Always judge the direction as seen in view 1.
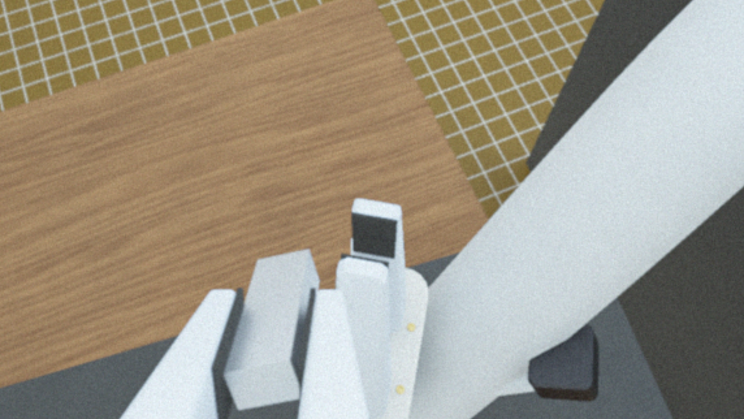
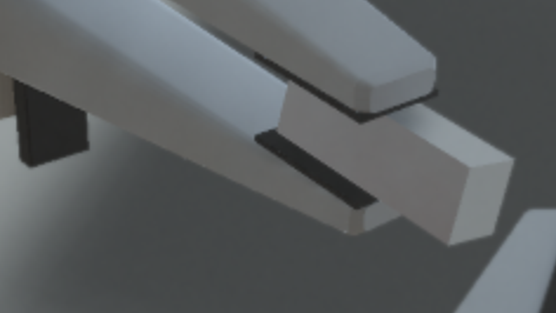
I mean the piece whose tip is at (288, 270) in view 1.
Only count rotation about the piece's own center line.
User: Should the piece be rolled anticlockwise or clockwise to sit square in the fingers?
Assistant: clockwise
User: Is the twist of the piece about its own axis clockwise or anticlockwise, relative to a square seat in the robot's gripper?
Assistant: anticlockwise
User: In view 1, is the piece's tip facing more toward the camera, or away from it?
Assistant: away
